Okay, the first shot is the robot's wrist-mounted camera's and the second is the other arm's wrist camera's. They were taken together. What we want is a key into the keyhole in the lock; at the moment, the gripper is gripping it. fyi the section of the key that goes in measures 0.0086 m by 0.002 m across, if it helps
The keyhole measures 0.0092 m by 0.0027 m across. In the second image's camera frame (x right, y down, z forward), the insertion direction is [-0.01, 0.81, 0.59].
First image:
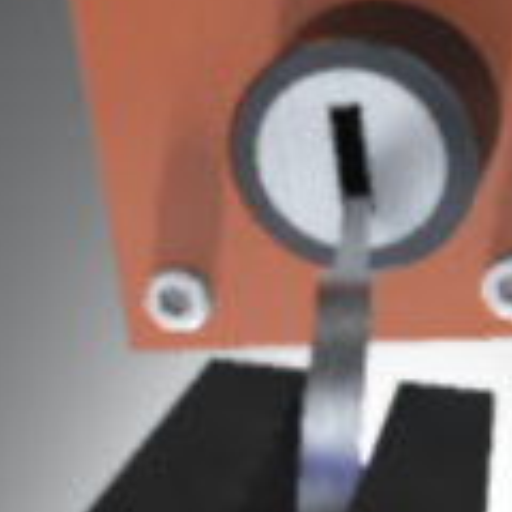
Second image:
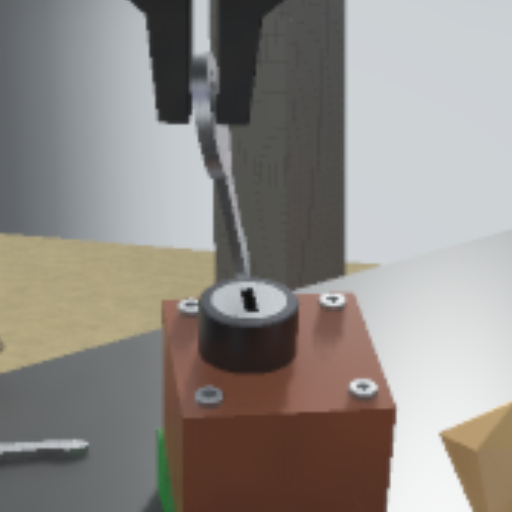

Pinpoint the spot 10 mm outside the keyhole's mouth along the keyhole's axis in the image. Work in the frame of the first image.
(317, 211)
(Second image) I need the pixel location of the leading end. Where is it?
(244, 276)
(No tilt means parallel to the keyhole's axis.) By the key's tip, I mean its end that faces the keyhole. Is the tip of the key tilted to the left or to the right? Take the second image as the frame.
The tip is tilted to the right.
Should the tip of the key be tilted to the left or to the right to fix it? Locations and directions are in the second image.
The tip should be tilted to the left.
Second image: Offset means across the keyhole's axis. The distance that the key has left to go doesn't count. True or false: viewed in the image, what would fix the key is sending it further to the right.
True
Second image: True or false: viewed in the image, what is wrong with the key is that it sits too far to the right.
False
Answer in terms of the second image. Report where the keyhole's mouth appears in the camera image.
(249, 300)
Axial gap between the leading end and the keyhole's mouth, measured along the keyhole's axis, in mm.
2.4 mm
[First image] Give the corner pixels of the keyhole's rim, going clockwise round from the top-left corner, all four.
(327, 104), (361, 102), (375, 214), (342, 216)
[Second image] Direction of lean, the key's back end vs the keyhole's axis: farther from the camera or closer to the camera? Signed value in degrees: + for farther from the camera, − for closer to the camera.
-2
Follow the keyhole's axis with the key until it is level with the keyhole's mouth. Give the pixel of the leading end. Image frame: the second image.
(244, 286)
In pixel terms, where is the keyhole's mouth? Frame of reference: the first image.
(351, 160)
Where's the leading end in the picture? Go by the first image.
(355, 237)
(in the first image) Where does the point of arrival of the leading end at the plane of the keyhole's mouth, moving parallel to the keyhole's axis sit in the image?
(362, 224)
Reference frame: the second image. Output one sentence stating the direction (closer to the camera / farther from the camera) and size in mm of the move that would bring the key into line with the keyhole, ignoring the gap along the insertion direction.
Move it 5.3 mm closer to the camera.
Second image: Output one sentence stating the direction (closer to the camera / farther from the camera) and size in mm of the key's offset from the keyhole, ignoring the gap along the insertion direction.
The key is 5.3 mm farther from the camera.
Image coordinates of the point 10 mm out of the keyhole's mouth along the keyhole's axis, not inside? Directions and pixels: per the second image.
(250, 253)
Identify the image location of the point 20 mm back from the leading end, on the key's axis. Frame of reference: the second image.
(225, 185)
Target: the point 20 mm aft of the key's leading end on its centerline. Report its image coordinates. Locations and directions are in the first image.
(344, 356)
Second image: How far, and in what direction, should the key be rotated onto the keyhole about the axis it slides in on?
10 degrees counterclockwise
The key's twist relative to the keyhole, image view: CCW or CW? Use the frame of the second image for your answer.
CW
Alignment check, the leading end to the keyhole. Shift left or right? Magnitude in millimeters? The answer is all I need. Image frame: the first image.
0.6 mm left
